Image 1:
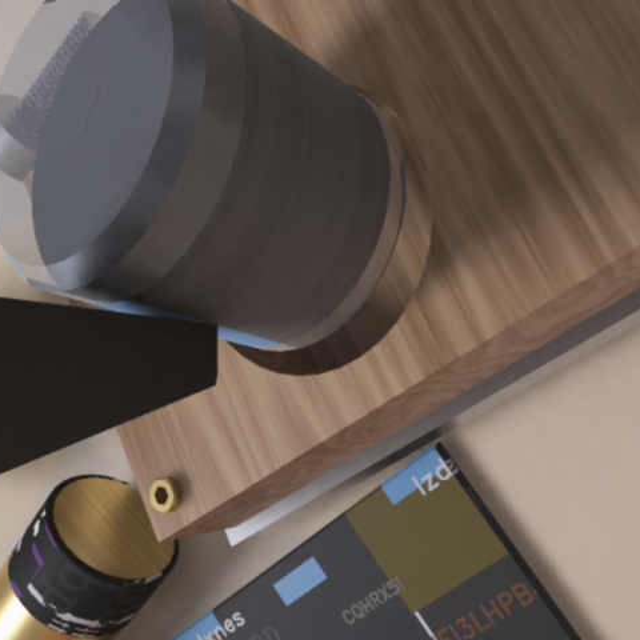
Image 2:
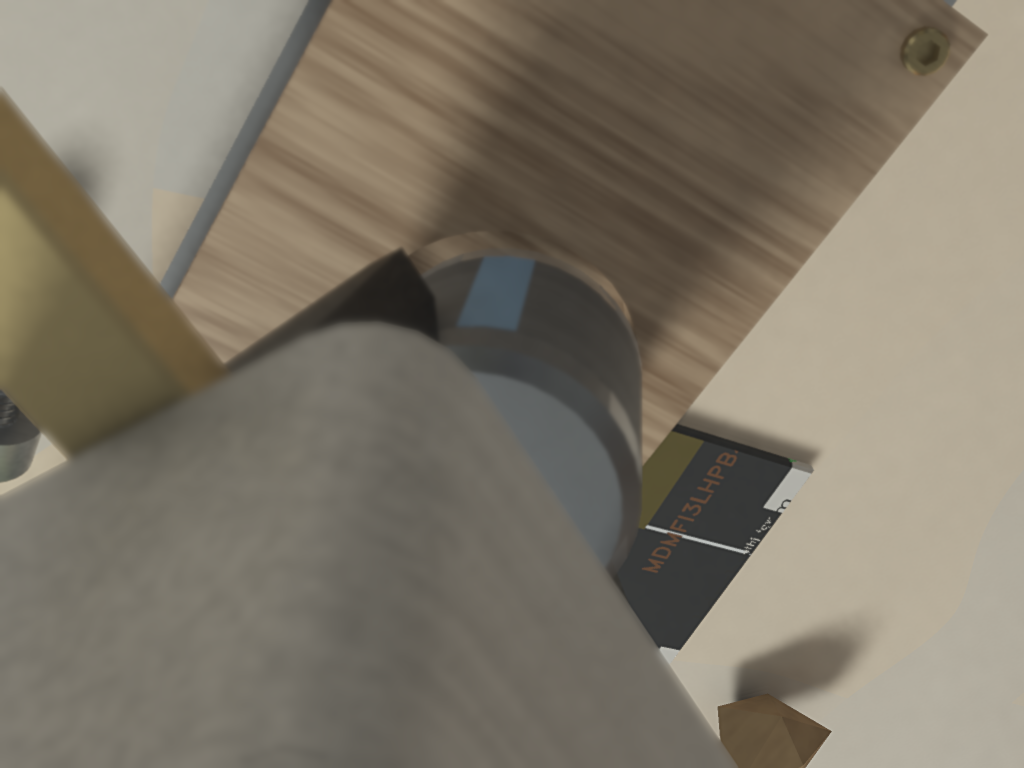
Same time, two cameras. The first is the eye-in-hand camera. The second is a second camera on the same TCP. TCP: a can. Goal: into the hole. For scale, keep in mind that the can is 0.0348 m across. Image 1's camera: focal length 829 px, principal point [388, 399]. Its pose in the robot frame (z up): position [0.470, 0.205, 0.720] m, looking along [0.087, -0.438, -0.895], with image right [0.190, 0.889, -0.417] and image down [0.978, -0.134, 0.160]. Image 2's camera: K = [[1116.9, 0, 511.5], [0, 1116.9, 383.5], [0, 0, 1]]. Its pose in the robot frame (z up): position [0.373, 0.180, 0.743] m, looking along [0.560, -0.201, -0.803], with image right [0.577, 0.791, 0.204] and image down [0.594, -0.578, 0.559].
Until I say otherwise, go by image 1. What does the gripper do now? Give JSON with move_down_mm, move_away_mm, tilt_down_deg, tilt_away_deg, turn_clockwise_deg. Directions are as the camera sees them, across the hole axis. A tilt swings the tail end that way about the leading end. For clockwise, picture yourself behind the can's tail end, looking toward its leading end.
{"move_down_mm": 0.9, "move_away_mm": 2.4, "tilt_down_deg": 6, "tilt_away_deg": -8, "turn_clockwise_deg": 0}
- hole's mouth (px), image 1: [302, 229]
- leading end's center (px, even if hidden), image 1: [305, 223]
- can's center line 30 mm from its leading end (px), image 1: [110, 132]
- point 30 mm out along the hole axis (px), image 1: [132, 179]
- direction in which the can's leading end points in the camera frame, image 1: [0.58, 0.14, 0.80]
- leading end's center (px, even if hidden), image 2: [509, 369]
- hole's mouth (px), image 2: [492, 368]
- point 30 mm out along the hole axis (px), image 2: [502, 496]
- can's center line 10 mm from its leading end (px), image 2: [500, 402]
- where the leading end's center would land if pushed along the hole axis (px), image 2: [508, 359]
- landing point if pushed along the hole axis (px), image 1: [317, 227]
